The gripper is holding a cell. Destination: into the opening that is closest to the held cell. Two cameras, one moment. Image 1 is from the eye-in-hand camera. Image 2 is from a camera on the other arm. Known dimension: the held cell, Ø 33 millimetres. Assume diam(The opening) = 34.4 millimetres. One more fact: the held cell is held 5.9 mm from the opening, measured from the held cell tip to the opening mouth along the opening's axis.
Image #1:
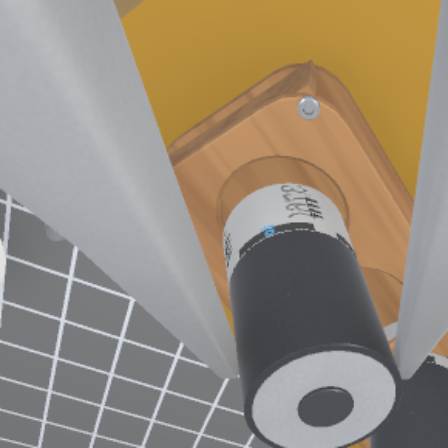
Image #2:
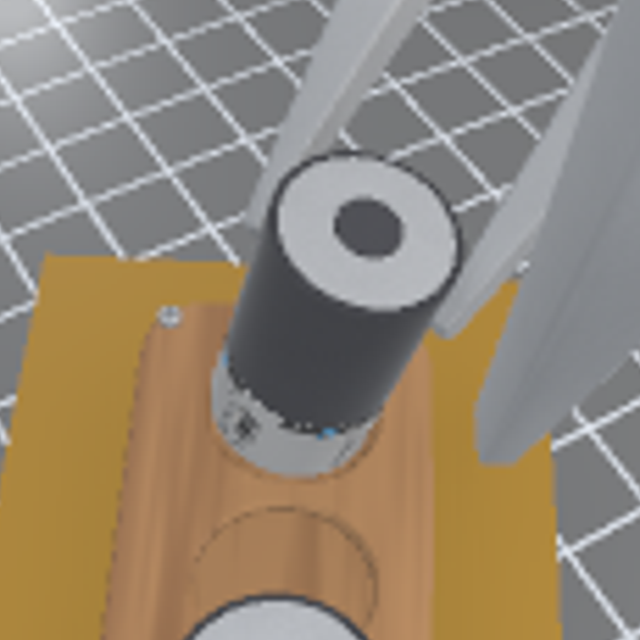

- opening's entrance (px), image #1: (283, 219)
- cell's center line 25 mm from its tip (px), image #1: (298, 296)
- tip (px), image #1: (284, 239)
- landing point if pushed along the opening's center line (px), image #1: (286, 227)
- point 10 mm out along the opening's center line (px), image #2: (295, 380)
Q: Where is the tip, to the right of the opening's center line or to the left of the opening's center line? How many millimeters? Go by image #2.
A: 0.7 mm left
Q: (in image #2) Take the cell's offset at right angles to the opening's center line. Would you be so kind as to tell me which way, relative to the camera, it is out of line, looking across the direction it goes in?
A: Toward the camera
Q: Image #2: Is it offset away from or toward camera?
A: Toward
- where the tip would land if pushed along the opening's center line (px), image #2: (290, 418)
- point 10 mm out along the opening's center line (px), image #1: (280, 240)
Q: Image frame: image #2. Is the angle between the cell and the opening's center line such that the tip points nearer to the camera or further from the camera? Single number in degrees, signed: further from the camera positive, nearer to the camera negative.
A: 6
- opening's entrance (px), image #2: (294, 408)
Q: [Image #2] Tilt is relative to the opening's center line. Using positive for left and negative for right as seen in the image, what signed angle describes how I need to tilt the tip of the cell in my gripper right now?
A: -10°
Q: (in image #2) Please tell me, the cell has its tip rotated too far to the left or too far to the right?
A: Too far to the left.
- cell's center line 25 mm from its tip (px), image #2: (318, 340)
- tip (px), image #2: (291, 402)
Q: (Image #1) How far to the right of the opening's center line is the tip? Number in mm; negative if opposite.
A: 1.1
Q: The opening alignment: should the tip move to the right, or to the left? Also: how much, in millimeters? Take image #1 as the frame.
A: 1.1 mm left
